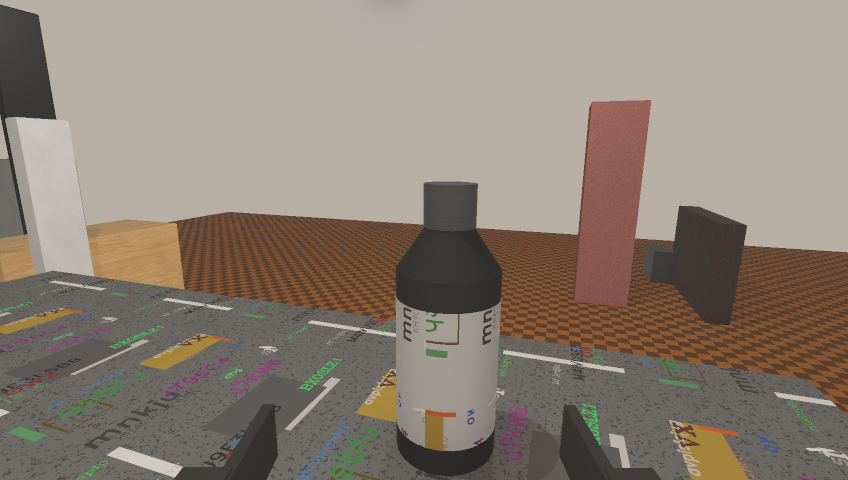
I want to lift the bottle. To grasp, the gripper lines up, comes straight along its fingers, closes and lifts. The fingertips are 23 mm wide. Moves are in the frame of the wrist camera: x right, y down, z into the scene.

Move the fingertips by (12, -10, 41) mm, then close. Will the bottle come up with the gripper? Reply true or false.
false
